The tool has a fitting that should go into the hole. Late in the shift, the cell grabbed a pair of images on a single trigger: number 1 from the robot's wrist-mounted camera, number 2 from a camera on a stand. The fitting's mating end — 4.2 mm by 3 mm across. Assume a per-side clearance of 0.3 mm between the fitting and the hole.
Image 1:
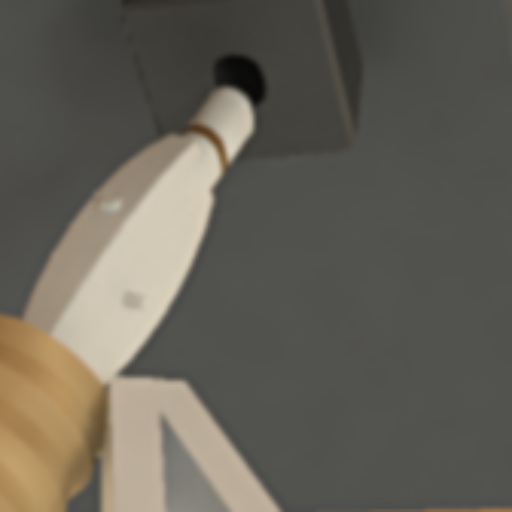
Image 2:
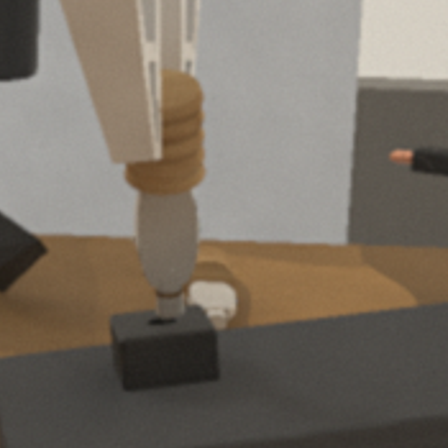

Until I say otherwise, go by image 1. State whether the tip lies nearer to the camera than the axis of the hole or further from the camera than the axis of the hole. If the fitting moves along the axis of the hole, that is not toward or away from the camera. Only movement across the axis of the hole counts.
further
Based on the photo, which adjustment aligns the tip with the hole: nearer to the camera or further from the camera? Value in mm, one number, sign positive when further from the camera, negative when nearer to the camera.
-1
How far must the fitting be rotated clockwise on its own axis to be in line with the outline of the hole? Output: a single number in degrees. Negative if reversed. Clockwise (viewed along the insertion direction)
-2.4
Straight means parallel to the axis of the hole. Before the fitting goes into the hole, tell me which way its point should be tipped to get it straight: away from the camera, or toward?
Away
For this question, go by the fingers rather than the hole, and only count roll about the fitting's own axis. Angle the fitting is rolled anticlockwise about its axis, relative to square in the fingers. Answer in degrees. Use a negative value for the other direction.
20.4
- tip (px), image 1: (234, 109)
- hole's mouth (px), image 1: (238, 81)
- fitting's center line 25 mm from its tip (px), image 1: (47, 368)
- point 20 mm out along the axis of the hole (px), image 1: (203, 291)
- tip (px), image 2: (169, 312)
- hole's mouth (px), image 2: (161, 320)
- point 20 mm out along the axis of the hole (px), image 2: (150, 197)
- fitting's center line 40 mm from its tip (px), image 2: (161, 94)
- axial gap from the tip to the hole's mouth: 1 mm
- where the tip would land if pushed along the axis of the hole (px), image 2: (170, 320)
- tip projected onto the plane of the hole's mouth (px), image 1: (236, 96)
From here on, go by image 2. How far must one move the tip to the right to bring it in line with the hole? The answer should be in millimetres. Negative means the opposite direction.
-1
